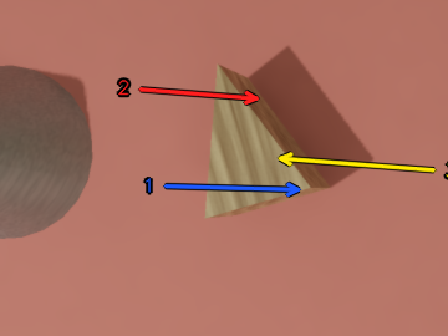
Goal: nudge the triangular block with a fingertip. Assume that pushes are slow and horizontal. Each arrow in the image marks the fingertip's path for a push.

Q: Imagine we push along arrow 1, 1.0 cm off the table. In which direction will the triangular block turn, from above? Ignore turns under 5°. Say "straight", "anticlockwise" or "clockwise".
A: anticlockwise
